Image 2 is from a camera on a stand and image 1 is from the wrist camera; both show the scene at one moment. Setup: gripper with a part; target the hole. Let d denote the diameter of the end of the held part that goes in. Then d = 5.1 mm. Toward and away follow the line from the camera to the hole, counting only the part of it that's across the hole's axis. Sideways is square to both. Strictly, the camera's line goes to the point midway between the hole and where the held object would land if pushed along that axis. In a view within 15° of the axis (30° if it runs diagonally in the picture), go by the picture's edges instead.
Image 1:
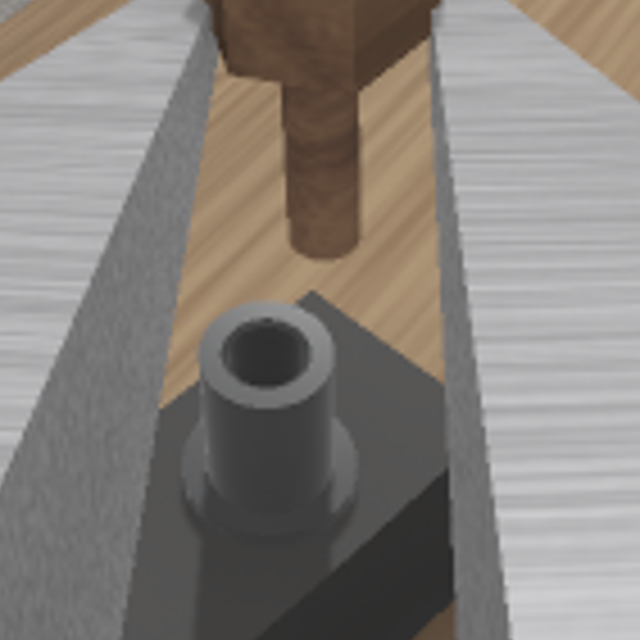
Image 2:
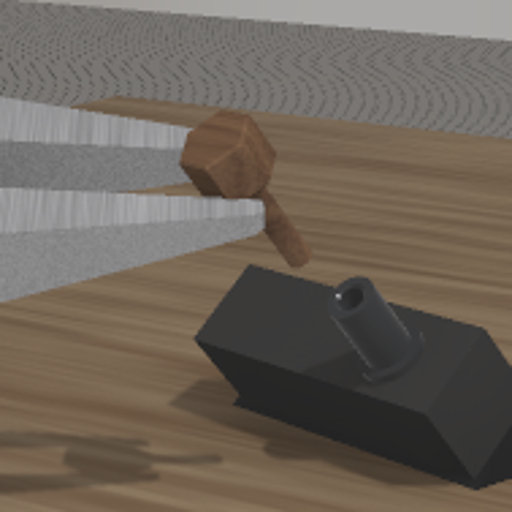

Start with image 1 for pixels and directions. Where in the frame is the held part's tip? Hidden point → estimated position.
(324, 233)
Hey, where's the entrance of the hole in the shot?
(266, 353)
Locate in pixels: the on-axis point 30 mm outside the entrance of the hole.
(259, 98)
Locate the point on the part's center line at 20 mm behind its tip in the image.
(318, 38)
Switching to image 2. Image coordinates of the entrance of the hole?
(349, 297)
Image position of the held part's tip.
(300, 258)
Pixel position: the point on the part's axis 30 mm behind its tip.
(221, 149)
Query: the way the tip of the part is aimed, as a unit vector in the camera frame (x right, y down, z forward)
[0.49, 0.63, 0.60]
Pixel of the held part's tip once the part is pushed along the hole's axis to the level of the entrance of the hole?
(343, 316)
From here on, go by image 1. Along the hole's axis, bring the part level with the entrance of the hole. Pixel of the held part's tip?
(323, 372)
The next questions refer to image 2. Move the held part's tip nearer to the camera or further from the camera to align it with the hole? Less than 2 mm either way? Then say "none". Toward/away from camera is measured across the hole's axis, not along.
Further
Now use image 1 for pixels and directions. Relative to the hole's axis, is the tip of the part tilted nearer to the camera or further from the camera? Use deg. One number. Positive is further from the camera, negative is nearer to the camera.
0
